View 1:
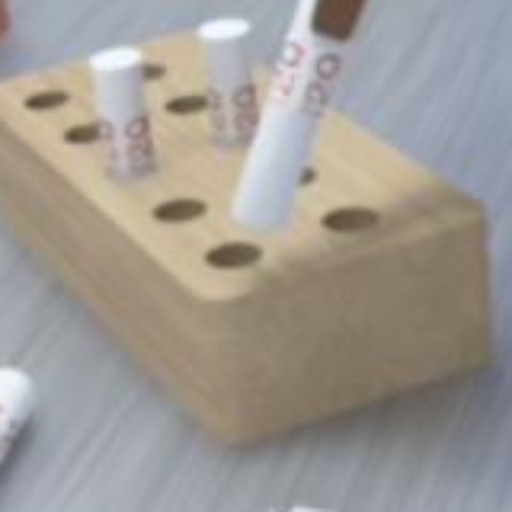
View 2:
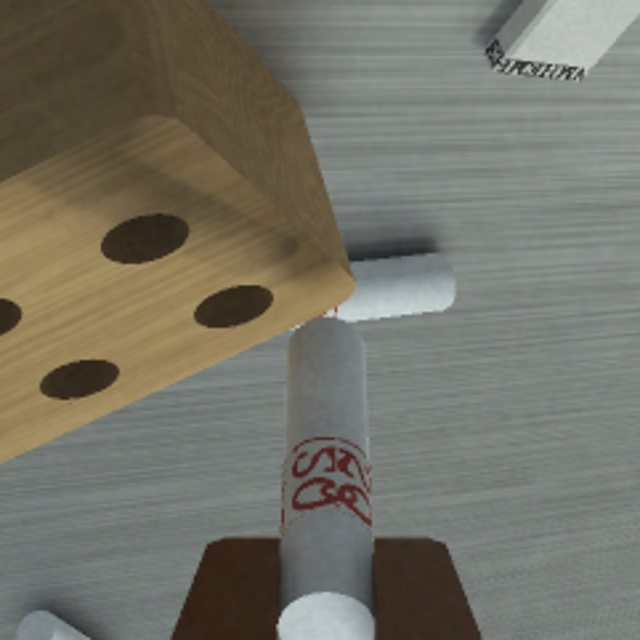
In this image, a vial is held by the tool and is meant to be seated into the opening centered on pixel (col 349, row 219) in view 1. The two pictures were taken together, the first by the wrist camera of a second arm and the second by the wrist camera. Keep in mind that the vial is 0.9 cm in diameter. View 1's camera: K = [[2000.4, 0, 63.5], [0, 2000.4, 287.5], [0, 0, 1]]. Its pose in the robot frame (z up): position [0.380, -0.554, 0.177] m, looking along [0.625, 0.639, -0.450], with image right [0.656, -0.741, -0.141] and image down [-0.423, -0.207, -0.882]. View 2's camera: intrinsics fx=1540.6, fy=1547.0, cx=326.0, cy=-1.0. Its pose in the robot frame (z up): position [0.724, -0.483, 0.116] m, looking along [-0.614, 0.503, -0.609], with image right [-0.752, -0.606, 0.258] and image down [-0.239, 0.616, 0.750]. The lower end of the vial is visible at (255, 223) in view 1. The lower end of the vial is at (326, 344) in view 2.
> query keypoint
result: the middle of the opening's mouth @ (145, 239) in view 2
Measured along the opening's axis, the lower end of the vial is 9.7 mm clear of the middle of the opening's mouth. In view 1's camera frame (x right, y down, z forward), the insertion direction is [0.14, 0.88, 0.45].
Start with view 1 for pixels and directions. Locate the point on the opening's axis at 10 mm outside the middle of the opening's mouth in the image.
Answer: (344, 165)

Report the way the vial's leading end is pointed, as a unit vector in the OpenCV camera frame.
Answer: [-0.29, 0.93, 0.23]

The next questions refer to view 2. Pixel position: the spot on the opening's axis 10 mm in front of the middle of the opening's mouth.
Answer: (163, 319)

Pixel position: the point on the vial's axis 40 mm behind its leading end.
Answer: (326, 626)

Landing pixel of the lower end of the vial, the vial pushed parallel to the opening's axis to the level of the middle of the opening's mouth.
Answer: (305, 272)

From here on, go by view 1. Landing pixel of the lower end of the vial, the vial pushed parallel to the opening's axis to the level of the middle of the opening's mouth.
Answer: (261, 277)

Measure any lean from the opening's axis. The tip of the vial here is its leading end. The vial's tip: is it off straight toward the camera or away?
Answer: Toward, by 15°.

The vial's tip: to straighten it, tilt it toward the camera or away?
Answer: Away, by 15°.

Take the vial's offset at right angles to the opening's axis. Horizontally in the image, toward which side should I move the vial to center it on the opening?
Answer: The right.

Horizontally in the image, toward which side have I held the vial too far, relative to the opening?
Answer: The left.

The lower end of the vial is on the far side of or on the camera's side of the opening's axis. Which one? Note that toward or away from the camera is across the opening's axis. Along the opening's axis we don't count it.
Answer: camera's side

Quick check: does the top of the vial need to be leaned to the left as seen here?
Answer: Yes.

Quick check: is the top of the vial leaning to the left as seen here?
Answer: No.

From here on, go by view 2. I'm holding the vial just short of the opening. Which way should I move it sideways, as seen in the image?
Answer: Left.

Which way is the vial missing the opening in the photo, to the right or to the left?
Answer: It's missing it to the right.
